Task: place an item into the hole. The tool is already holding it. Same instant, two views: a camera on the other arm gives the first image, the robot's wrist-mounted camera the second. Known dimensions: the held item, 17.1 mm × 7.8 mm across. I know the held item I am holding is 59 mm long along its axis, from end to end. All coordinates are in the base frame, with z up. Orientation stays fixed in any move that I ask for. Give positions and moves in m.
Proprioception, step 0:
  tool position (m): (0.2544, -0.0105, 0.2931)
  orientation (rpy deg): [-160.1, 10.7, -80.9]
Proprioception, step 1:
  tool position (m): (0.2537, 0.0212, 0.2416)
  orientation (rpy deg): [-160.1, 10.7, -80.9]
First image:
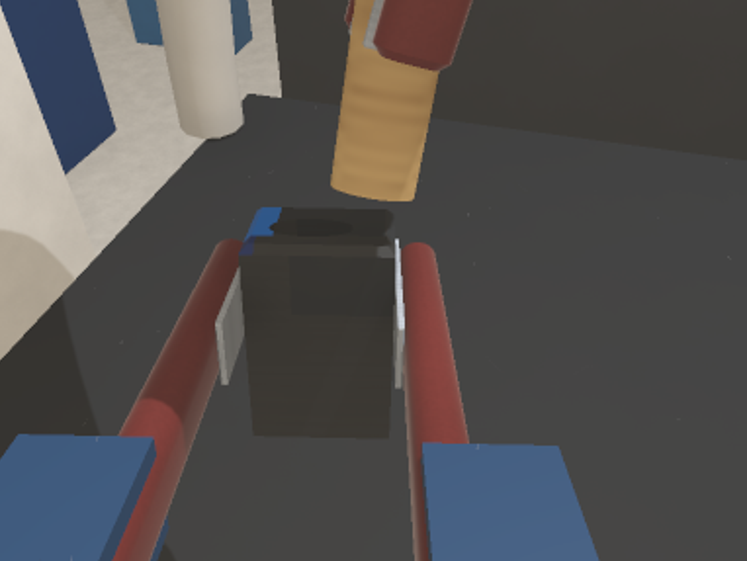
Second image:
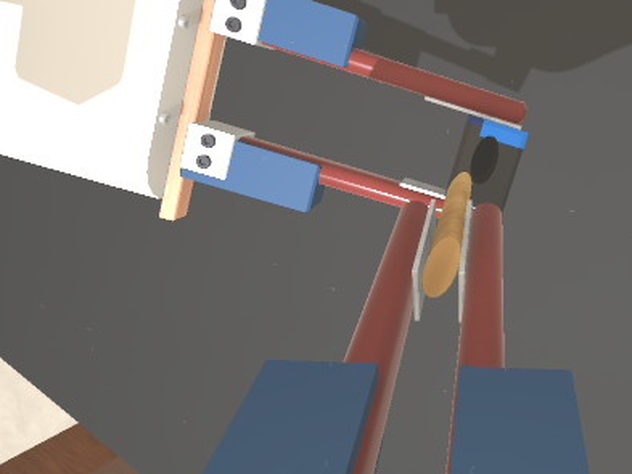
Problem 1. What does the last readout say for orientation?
[-160.1, 10.7, -80.9]
